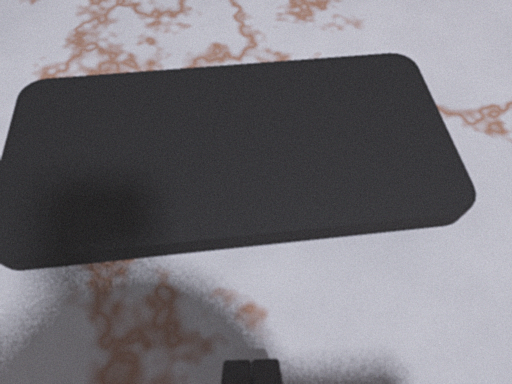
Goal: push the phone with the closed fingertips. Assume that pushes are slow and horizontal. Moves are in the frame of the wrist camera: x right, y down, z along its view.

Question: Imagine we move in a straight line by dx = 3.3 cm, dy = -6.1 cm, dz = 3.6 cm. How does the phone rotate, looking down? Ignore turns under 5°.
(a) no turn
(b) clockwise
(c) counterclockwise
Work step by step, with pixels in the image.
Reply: The push goes from [251, 375] to [345, 155].
In the image, it goes mostly up.
The center of mass is at [230, 146].
The push's line passes right of the center of mass.
Pushing up, right of the center of mass, turns it counterclockwise.
Answer: c

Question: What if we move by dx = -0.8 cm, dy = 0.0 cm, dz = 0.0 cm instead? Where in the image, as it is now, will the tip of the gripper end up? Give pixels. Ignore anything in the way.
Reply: [220, 375]

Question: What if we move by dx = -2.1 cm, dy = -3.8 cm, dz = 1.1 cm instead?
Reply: [181, 225]
